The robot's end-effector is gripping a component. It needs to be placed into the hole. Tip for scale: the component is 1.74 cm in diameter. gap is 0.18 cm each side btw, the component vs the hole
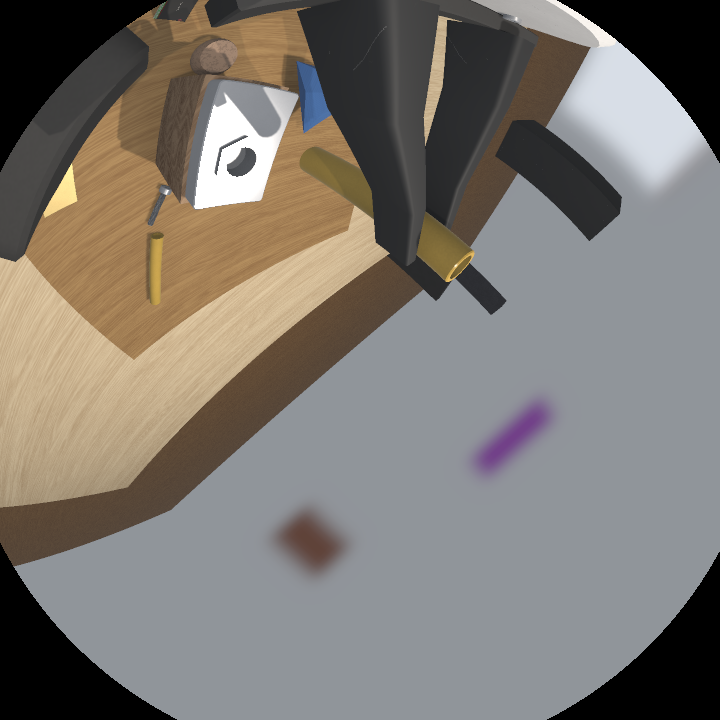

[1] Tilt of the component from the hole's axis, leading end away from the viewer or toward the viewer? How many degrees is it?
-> 4 deg away
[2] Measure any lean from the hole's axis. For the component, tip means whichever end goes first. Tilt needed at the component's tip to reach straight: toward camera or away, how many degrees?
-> Toward, 4°
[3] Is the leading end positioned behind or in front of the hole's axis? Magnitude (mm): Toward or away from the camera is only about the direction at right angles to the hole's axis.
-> 17.5 mm behind
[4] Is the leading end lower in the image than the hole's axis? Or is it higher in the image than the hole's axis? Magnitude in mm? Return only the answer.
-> 23.6 mm higher
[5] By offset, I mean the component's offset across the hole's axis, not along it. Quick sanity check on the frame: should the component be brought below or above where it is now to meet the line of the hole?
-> Below
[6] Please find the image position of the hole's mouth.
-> [241, 162]
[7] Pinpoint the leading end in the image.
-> [312, 159]
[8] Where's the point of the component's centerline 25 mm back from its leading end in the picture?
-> [338, 174]
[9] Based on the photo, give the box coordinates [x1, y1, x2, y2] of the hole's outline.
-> [226, 147, 256, 176]
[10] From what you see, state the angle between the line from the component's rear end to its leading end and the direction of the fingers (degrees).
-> 92
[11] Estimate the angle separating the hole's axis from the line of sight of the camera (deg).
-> 32
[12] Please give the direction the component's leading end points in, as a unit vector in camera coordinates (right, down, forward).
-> [-0.64, -0.74, 0.20]
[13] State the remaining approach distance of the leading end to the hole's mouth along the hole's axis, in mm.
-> 36.0 mm
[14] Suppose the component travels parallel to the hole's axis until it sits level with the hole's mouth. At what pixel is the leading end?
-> [281, 143]
